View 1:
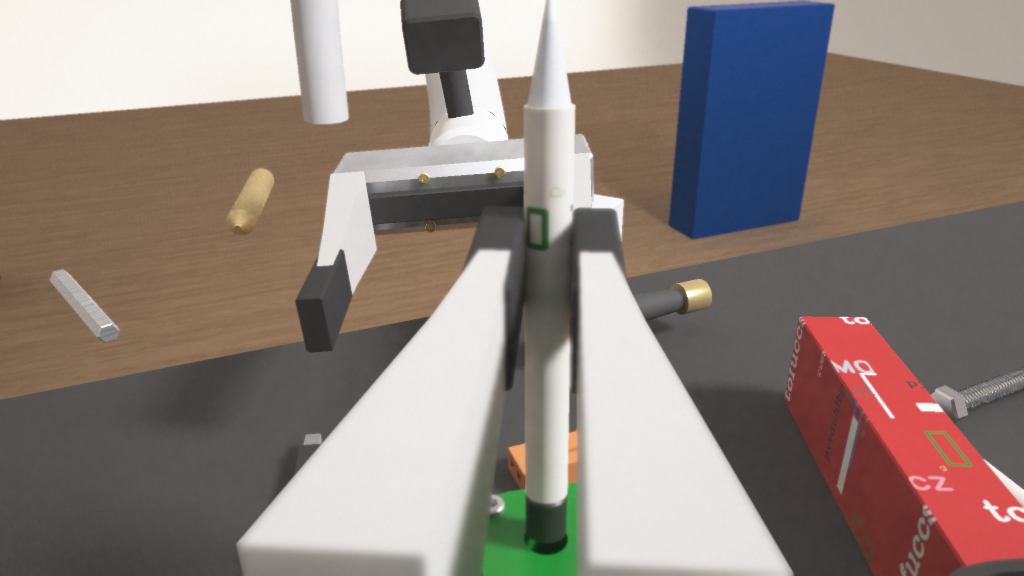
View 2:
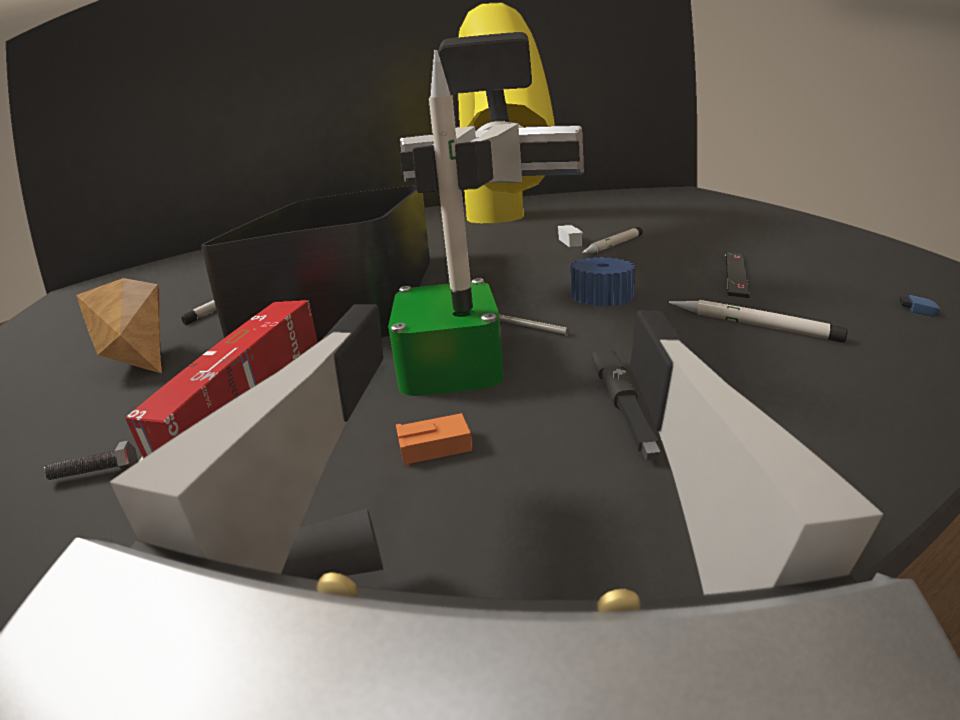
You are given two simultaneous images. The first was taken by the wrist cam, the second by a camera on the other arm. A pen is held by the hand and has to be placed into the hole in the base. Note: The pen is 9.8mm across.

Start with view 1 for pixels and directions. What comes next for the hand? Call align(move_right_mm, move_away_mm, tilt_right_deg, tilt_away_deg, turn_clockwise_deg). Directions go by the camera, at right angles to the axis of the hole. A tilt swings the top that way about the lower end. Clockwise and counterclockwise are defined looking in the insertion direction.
align(0.0, 0.0, 0, -5, 0)
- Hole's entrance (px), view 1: [545, 538]
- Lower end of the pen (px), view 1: [545, 532]
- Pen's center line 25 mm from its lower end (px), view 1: [546, 442]
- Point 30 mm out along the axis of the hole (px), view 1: [547, 436]
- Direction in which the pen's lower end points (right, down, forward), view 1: [0.01, 0.94, 0.35]
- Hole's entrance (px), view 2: [463, 312]
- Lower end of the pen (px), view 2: [463, 309]
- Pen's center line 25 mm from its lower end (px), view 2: [457, 260]
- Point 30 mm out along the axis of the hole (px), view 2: [457, 252]
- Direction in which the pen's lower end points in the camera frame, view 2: [0.08, 0.86, 0.51]
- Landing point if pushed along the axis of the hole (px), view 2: [463, 312]
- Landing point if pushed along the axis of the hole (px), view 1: [545, 538]
